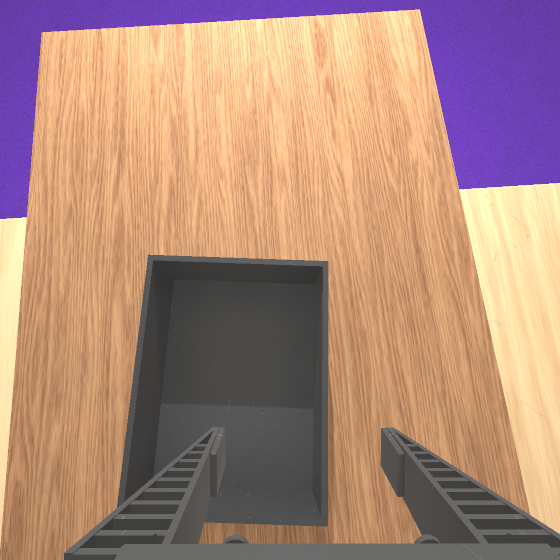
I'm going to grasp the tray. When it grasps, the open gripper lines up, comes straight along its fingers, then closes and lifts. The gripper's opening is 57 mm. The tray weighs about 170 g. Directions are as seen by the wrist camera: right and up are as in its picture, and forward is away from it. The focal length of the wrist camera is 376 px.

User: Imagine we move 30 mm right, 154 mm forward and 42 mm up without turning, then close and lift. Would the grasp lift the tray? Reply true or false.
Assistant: true
